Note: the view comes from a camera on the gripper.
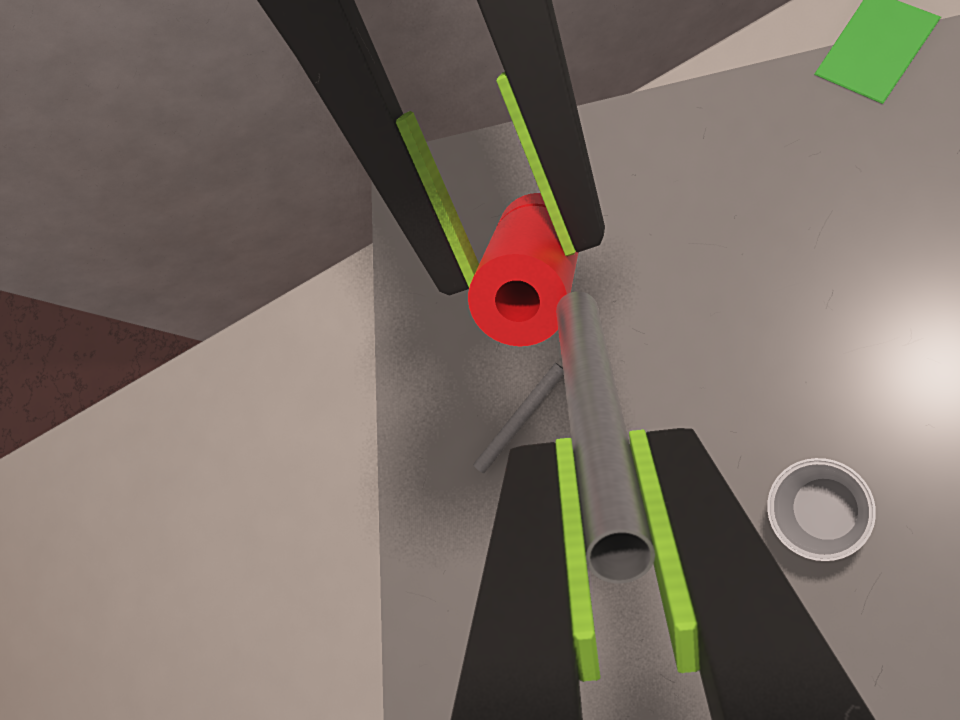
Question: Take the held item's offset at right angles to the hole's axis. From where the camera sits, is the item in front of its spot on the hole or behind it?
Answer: in front
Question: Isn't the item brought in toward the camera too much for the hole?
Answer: Yes
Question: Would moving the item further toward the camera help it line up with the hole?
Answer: No
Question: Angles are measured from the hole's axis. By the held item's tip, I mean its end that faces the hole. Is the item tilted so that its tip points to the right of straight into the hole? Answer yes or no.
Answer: no
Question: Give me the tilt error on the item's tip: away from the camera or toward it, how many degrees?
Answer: Away from the camera, 2°
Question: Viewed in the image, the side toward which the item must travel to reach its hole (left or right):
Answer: Left
